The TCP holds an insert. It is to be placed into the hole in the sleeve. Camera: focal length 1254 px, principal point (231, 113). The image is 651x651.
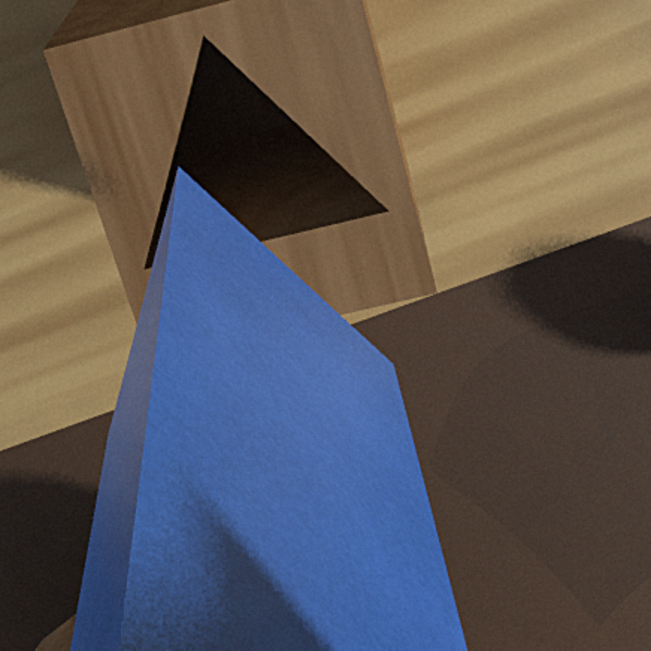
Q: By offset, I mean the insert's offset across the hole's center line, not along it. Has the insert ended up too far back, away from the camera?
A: Yes
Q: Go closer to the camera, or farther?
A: Closer.
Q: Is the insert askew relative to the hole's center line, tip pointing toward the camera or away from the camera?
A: Away
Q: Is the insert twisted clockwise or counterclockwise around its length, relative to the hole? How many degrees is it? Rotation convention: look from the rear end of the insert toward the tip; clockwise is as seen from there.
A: 0 deg
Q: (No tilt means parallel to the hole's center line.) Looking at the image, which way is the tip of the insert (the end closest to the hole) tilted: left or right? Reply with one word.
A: left
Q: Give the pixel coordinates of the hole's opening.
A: (245, 174)
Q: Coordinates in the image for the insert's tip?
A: (226, 320)
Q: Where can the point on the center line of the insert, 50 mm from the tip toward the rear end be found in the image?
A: (224, 597)
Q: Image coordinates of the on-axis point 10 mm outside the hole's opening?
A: (242, 202)
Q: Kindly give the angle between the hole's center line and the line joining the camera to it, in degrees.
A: 22 deg
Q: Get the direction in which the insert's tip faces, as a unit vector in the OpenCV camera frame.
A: [0.00, -0.29, 0.96]
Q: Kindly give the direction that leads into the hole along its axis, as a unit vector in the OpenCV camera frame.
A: [0.05, -0.32, 0.95]
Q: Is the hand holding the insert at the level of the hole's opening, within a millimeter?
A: No
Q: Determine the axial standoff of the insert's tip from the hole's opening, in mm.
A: 28.6 mm
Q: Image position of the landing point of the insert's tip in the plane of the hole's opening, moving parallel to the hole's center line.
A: (237, 222)
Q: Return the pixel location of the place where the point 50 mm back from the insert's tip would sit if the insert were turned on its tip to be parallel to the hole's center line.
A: (193, 616)
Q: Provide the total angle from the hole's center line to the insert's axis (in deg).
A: 4 deg
